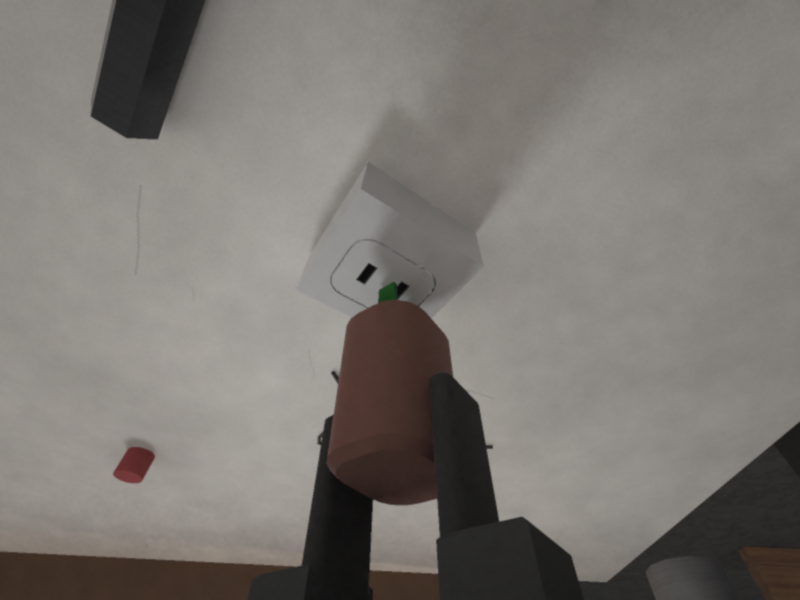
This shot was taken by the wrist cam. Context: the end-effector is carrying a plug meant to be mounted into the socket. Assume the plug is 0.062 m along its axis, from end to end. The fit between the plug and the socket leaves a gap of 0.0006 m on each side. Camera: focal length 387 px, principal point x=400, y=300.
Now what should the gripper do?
Tilt the plug's tail end 2 degrees left and 2 degrees towards the camera, pivoting on its leading end. Turn it 22 degrees counterclockwise, as seen from its tail end. Move the plug 5.7 mm left and 5.5 mm towards the camera. Then push it straight in.
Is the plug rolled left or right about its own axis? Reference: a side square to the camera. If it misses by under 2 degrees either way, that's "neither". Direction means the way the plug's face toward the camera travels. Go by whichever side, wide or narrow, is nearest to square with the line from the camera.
left
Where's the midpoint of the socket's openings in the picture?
x=383, y=282
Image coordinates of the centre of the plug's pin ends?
x=398, y=298
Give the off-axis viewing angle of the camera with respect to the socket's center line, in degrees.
37 degrees
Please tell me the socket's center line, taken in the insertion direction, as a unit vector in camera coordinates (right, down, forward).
[0.03, -0.63, 0.77]
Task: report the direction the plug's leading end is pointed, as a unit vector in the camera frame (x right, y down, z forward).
[0.00, -0.66, 0.75]
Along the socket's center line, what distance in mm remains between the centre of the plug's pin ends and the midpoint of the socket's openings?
0.5 mm
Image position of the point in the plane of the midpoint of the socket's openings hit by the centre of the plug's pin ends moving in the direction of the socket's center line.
x=398, y=297
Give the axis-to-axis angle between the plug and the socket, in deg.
3 degrees
